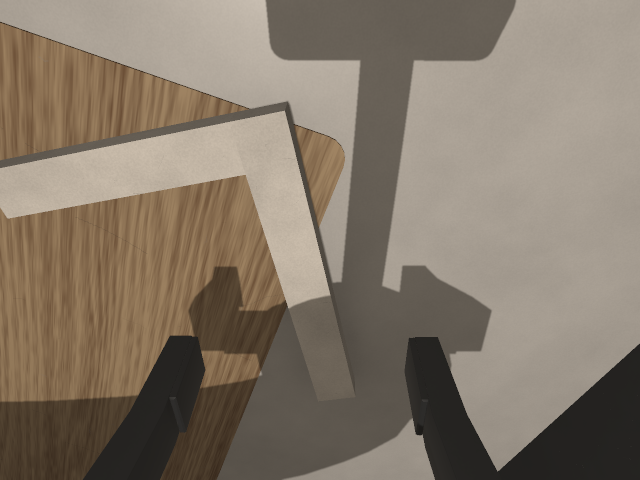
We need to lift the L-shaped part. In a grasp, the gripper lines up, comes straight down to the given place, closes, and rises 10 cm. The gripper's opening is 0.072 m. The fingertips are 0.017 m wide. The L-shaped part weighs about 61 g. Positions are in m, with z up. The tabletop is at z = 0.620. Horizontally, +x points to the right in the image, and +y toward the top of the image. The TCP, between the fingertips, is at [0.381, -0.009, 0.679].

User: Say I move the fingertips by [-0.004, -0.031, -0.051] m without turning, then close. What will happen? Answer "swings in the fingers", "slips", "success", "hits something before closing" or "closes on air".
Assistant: success
